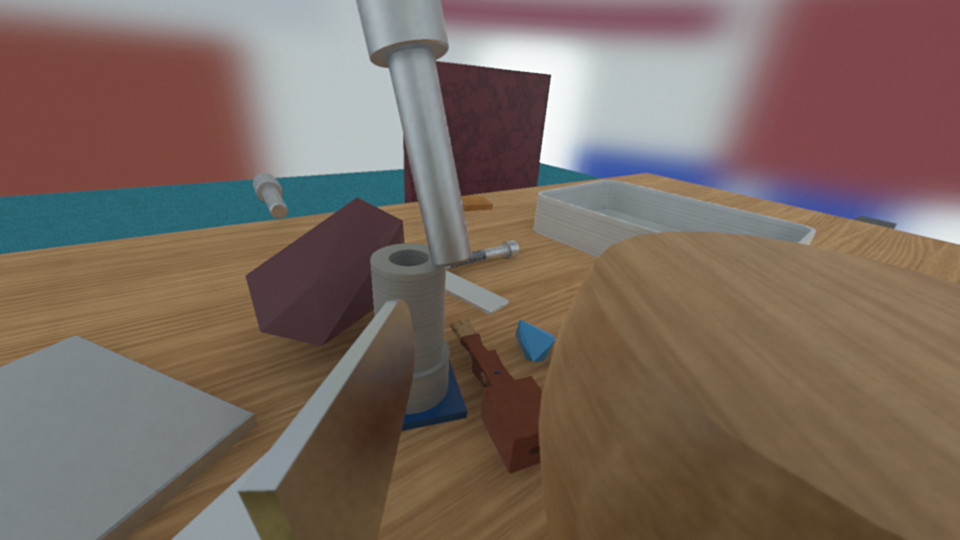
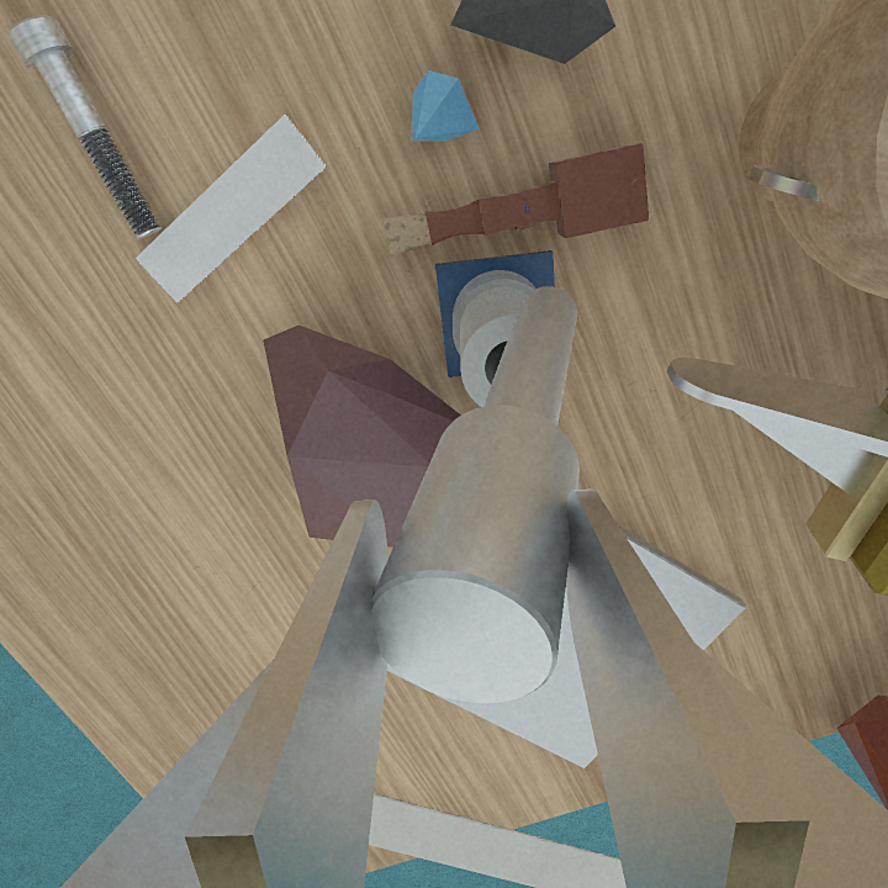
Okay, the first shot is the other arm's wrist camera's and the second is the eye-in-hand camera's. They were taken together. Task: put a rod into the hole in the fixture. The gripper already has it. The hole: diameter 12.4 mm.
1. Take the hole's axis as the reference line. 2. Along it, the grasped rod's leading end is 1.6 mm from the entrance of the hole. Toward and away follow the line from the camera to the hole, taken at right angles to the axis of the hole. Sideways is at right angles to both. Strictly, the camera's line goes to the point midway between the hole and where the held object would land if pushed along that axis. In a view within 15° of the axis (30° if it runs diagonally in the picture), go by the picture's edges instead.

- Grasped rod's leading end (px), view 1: (452, 261)
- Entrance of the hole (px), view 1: (409, 257)
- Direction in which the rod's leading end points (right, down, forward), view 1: [0.18, 0.95, 0.27]
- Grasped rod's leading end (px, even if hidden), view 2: (548, 312)
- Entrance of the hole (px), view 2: (512, 367)
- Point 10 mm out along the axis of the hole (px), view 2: (516, 381)
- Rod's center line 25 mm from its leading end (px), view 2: (533, 367)
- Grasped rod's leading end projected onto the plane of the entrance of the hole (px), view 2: (547, 310)
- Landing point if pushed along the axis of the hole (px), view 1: (452, 266)
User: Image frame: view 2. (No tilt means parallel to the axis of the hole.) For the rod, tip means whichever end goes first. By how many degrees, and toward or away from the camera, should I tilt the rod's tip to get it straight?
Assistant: 5.3 degrees, away from the camera.
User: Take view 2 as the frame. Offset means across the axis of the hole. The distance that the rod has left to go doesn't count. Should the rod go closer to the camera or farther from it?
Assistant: Farther
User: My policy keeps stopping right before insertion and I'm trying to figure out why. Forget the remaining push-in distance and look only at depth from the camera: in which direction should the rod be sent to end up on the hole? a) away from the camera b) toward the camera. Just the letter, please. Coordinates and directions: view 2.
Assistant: a
